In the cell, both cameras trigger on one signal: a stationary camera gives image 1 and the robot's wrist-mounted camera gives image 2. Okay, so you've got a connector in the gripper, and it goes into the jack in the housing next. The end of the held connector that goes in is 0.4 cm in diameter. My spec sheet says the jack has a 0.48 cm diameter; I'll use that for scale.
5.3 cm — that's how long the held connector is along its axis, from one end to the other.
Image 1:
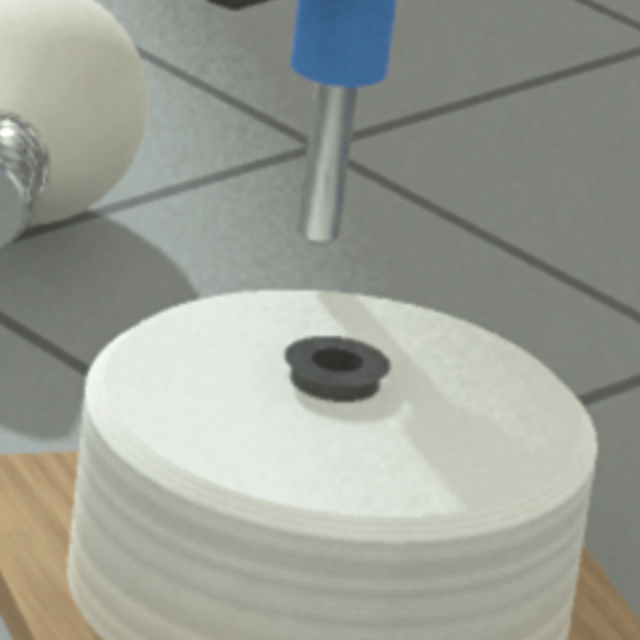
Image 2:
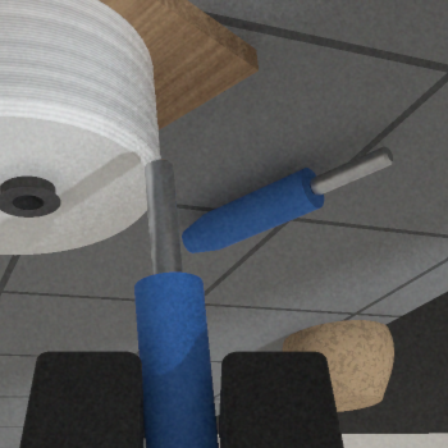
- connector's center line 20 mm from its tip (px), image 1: (341, 48)
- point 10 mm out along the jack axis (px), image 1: (349, 263)
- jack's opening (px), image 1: (337, 360)
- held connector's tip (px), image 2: (158, 163)
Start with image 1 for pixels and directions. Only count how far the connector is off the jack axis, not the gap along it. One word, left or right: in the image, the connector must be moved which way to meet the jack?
right
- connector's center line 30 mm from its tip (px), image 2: (175, 373)
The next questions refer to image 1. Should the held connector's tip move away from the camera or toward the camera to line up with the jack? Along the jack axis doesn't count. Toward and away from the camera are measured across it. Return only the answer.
toward
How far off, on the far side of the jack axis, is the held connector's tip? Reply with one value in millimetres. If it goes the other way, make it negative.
+22.6
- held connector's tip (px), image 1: (317, 237)
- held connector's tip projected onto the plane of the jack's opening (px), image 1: (316, 250)
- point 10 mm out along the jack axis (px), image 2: (30, 263)
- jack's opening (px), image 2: (28, 202)
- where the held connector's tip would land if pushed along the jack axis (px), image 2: (157, 154)
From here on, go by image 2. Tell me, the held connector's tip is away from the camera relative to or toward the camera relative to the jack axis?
toward
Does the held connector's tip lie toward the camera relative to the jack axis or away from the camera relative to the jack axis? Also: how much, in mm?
toward, 12.6 mm
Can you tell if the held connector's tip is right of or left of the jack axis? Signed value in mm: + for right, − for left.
+19.0
